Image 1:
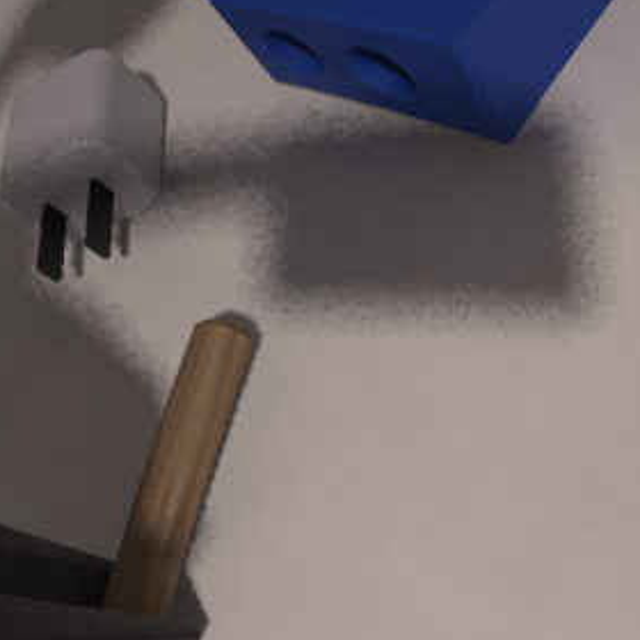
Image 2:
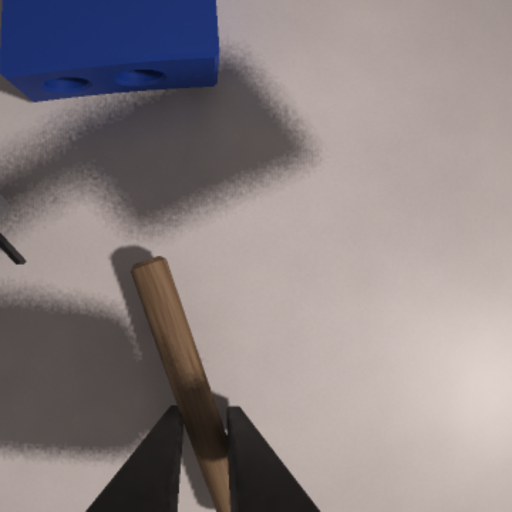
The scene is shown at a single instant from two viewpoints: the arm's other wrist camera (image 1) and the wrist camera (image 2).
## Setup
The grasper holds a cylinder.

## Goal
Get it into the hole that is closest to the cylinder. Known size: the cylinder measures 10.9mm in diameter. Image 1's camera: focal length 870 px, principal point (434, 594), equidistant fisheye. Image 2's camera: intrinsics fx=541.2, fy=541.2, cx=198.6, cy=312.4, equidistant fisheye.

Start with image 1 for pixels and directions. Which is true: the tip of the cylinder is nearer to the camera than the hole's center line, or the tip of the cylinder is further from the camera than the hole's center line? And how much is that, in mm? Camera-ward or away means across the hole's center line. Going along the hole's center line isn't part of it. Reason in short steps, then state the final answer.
Image 1: tip at (227, 327), hole at (380, 73)
Image 2: tip at (146, 260), hole at (140, 78)
Let g be the gap along the axis, d the offset away from image 1's camera, and s the offset to the right in image 1
s ≈ 3.1 mm
In image 1 it looks 49.6 mm out along the axis: 0.92 g + 0.4 d = 49.6
In image 2 it looks -0.6 mm across the axis (right is positive): -0.59 d + 0.81 s = -0.6
Solving: g = 51.6 mm, d = 5.3 mm
=> Further, 5.3 mm
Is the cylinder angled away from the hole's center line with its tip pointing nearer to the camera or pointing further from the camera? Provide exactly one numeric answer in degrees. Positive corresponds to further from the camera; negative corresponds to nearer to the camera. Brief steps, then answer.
If it were straight, the cylinder would be seen about 85° from end-on
It's seen about 75° from end-on
Its rear end leans 85 - 75 = 10° nearer to the camera, so its tip points further from the camera
=> +10
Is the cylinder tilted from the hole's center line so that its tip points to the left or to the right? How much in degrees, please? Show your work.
Tip at (227, 327)
50 mm back along its center line: (134, 609)
If it were straight, that would be at (83, 579)
The difference has a component of 56.8 px to the right
At about 5.78 px/mm, that's 56.8 / 5.78 = 9.8 mm
Its rear end leans asin(9.8 / 50) = 11° that way, so its tip points to the left
=> Left, 11°
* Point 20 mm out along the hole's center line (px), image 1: (316, 160)
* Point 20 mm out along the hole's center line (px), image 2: (143, 145)
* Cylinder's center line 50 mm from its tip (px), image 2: (202, 421)
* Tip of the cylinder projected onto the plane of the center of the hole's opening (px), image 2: (138, 84)
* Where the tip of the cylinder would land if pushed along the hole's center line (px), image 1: (387, 92)
